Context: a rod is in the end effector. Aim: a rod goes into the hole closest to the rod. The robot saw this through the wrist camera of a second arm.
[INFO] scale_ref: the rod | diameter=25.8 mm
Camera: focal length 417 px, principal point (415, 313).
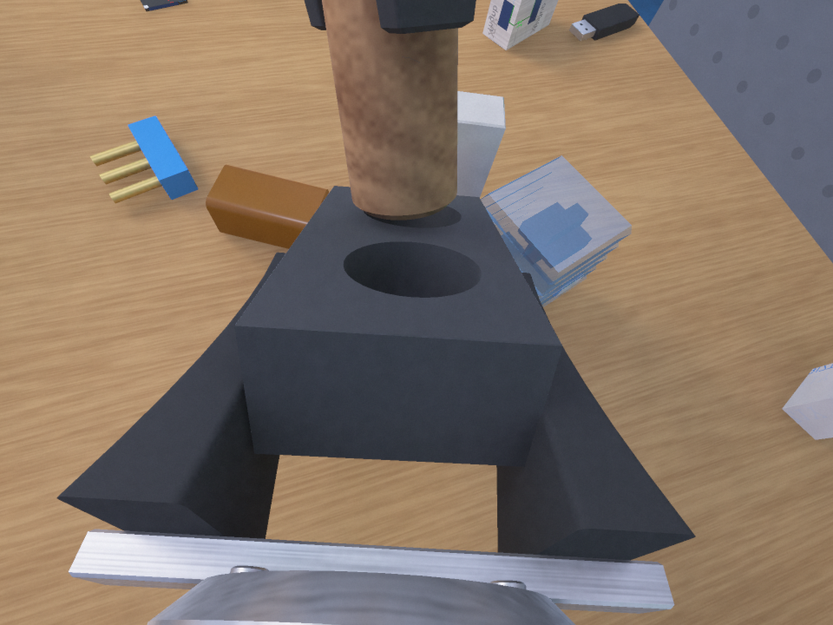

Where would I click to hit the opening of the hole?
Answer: (412, 212)

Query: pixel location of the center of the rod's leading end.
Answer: (405, 201)

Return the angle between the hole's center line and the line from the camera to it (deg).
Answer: 74°

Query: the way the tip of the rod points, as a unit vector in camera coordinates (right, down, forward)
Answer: [0.05, 0.80, 0.60]

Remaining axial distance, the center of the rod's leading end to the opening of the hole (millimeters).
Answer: 4.6 mm

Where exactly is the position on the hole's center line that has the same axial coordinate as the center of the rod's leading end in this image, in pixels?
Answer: (413, 194)

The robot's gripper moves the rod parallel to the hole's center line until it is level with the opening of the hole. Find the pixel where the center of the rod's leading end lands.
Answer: (403, 219)

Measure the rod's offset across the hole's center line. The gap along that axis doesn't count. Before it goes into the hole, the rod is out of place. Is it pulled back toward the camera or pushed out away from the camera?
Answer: Pulled back

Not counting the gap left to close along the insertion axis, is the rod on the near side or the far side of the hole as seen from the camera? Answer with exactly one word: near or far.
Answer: near

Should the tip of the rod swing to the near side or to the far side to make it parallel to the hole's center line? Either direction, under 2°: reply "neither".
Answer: near side

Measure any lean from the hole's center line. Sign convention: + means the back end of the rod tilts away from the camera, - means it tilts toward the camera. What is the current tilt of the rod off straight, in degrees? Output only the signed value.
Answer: -8
